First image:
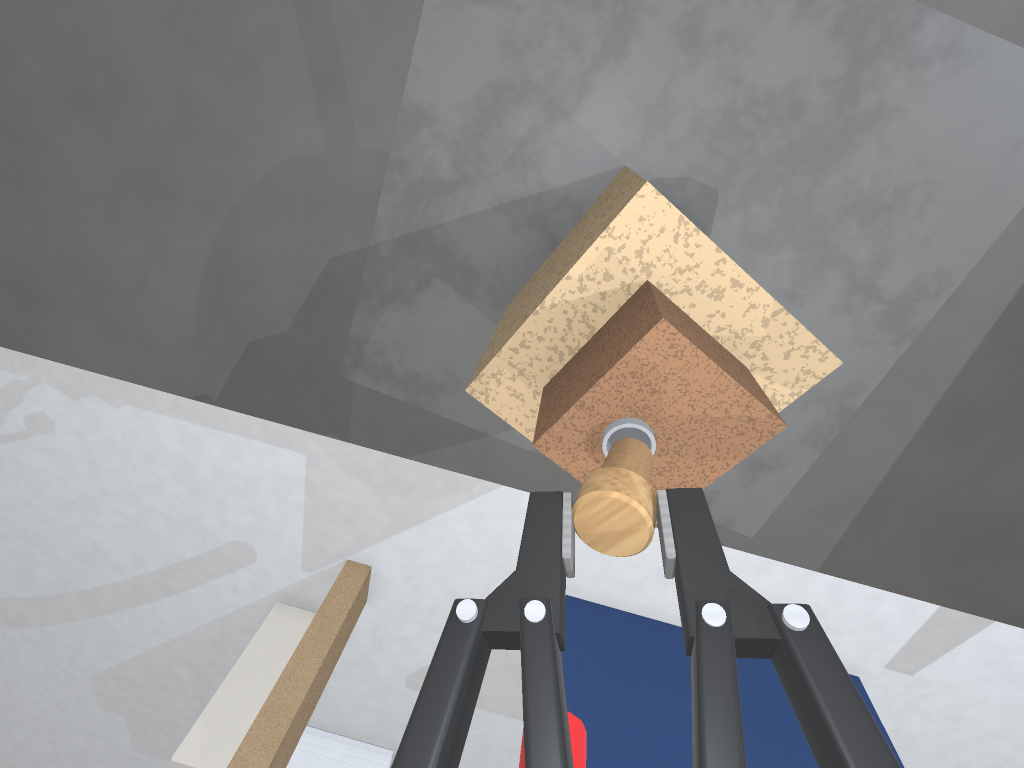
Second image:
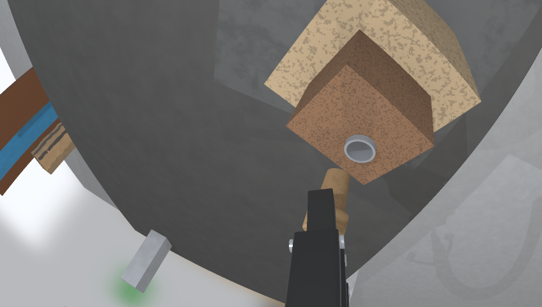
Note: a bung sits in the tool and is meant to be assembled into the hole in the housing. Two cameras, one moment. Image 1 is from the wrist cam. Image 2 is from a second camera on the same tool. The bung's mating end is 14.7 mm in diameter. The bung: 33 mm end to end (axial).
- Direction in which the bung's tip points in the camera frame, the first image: [0.35, -0.42, 0.84]
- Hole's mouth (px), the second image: (359, 151)
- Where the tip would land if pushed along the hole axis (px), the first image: (627, 426)
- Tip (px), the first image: (630, 456)
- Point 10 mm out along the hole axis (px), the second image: (356, 164)
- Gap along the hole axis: 17.8 mm
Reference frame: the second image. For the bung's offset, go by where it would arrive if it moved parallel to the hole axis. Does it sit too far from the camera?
Yes.
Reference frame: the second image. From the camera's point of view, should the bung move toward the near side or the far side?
Toward the near side.
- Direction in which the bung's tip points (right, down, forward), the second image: [0.33, -0.83, 0.45]
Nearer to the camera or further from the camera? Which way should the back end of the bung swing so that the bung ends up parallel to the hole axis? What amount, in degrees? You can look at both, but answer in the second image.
Nearer, 13°
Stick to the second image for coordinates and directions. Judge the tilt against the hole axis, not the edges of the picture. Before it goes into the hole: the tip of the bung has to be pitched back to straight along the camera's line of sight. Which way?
Away from the lens
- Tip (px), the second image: (338, 174)
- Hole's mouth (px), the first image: (628, 446)
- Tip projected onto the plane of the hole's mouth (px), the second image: (345, 150)
